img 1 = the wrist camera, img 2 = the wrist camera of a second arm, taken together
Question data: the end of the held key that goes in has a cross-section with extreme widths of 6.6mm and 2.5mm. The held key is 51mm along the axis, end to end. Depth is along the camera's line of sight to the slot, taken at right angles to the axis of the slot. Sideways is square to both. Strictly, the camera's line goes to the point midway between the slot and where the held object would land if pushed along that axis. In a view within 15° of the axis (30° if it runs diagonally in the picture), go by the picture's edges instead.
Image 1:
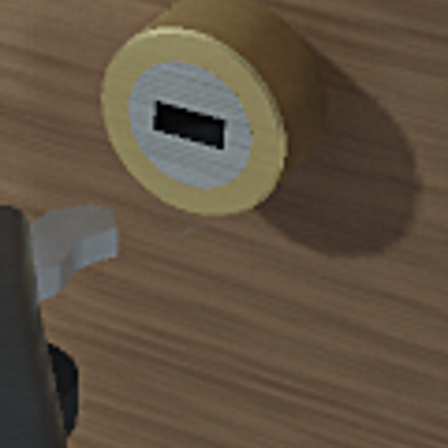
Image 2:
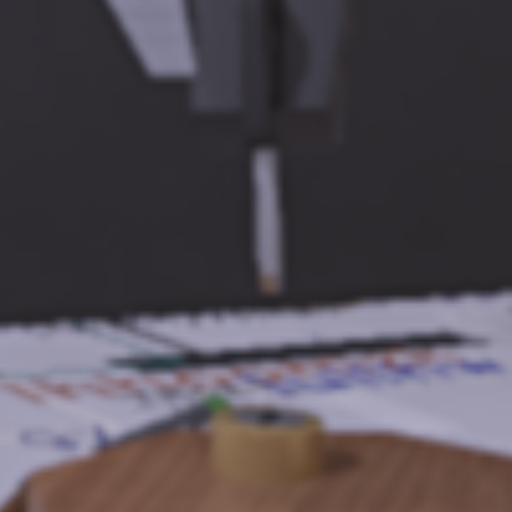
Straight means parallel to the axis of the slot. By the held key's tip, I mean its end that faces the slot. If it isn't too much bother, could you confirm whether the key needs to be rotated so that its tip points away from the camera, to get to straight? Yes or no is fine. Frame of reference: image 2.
Yes
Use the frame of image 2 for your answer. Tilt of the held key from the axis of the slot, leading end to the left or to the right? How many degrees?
right, 6 deg
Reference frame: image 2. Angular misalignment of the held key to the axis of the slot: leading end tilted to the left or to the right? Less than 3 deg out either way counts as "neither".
right
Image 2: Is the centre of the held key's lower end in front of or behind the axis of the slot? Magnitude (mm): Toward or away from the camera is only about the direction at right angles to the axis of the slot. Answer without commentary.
behind, 3.1 mm
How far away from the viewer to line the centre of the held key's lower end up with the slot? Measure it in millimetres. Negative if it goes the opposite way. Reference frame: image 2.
-3.1
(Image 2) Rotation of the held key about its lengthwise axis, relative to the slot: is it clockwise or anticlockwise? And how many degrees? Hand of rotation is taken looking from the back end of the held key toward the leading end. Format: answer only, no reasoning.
anticlockwise, 2 deg
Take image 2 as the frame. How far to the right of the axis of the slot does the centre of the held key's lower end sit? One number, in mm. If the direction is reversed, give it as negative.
-1.2
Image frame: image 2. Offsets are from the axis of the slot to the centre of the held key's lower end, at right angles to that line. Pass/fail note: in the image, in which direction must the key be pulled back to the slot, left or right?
Right
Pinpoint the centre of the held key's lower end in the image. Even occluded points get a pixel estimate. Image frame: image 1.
(101, 220)
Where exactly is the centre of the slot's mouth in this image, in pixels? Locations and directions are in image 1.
(189, 125)
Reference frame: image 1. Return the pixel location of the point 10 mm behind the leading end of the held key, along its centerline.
(41, 265)
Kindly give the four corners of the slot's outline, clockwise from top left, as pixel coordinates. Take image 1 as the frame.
(154, 99), (225, 119), (224, 150), (154, 130)
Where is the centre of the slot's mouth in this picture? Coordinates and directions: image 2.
(269, 417)
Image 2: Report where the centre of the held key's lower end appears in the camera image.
(271, 290)
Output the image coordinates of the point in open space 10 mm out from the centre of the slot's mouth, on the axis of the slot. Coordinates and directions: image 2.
(273, 358)
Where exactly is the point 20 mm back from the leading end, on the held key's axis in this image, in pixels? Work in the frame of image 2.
(267, 171)
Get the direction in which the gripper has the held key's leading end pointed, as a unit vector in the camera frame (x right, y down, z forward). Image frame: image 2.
[0.02, 0.99, 0.12]
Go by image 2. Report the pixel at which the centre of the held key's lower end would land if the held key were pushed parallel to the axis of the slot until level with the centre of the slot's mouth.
(262, 412)
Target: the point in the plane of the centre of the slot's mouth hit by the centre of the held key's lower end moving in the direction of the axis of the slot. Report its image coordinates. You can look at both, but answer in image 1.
(217, 116)
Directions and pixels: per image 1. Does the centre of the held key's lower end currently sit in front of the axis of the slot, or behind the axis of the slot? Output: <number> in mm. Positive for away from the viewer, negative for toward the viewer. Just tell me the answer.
-3.1
